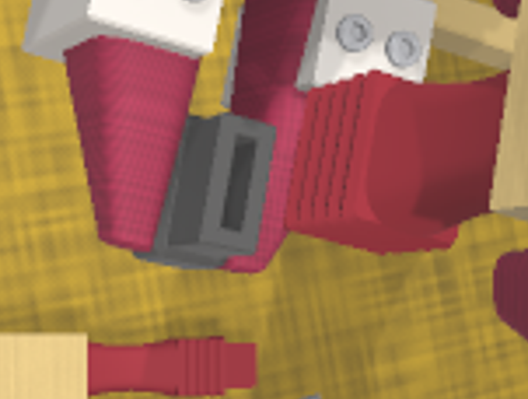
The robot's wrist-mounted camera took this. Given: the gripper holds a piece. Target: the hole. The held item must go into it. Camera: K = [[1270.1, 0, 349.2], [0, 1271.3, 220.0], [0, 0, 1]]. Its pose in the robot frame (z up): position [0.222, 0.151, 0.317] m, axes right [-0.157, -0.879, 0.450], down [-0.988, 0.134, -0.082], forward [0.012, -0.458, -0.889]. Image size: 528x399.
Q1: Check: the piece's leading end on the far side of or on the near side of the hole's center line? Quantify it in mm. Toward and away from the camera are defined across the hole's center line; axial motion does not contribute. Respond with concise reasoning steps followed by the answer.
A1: Tip at (298, 181), hole at (240, 183)
Gap along the axis ≈ 29.1 mm
Pushed straight in, it lands at (196, 200)
Its miss has a component of 46.5 px to the near side
Scale that way ≈ 7.04 px/mm
Offset = 46.5 / 7.04 = 6.6 mm
So: near side, 6.6 mm
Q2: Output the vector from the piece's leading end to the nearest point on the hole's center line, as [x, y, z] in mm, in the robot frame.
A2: [1.4, -6.5, -0.2]
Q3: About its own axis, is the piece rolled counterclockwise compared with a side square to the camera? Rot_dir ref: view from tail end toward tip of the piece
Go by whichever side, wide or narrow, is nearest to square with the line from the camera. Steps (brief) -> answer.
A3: Across its tip, its midline runs from (289, 229) to (306, 133)
Square to the camera, that would run from (307, 230) to (289, 132)
So it's rolled about 24° clockwise
So: no
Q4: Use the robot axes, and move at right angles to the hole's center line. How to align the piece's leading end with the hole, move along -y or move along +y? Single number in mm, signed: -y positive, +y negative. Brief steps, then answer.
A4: Move toward the bottom of the picture ≈ -1.1 mm, along [-1.00, -0.05, -0.03]
Move to the far side ≈ 6.6 mm, along [0.05, -1.00, -0.04]
y: -1.1 × -0.05 + 6.6 × -1.0 = -6.5 mm
So: 6.5
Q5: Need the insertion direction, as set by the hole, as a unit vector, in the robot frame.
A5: [0.03, 0.04, -1.00]
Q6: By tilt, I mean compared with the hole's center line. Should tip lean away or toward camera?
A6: away
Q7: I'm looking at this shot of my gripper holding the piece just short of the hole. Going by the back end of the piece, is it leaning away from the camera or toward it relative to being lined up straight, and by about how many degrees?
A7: Away from the camera, 2°
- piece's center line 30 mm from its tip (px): (460, 151)
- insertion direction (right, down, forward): [-0.49, 0.06, 0.87]
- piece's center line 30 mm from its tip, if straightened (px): (451, 153)
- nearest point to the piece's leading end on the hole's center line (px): (347, 161)
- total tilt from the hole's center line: 2°
